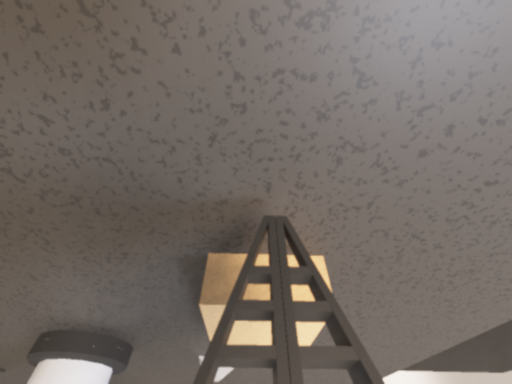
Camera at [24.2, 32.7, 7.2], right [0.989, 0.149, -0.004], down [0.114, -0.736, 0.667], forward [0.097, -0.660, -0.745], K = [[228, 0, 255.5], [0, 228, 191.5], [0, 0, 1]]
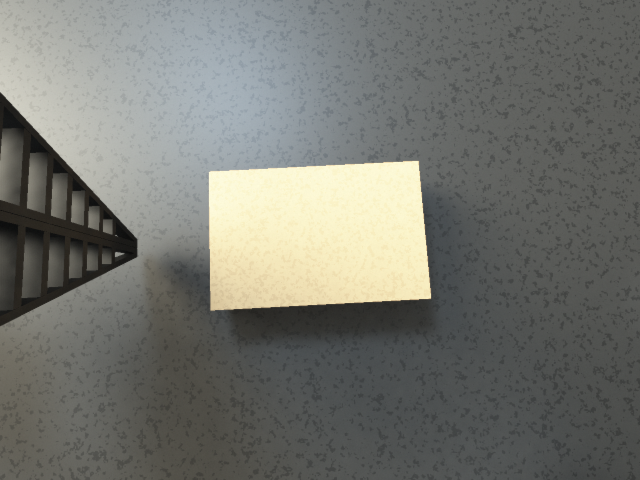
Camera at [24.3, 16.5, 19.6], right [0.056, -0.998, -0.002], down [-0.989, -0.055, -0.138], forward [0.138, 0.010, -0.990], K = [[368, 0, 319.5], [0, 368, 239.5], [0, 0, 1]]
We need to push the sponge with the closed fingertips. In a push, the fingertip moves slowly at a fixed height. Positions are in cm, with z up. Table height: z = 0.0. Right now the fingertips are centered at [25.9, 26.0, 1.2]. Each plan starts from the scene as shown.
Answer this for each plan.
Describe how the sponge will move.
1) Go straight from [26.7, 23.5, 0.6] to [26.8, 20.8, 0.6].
It slides along with almost no turn.
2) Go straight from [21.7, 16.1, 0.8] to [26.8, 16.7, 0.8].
It slides along with almost no turn.
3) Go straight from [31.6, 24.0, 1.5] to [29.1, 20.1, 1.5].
It slides, and turns counterclockwise by about 10° (seen from above).
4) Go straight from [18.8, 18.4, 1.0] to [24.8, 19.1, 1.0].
It slides, and turns clockwise by about 15° (seen from above).
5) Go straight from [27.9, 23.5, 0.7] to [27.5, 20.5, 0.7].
It slides along with almost no turn.
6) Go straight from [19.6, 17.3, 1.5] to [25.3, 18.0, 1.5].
It slides, and turns clockwise by about 10° (seen from above).
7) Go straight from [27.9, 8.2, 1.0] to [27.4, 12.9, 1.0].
It slides along with almost no turn.
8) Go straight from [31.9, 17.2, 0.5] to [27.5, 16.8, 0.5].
It slides along with almost no turn.
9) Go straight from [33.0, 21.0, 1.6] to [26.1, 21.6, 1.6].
It slides, and turns counterclockwise by about 30° (seen from above).
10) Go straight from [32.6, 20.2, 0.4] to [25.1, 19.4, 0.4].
It slides, and turns counterclockwise by about 45° (seen from above).
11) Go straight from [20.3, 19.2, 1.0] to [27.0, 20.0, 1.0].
It slides, and turns clockwise by about 35° (seen from above).
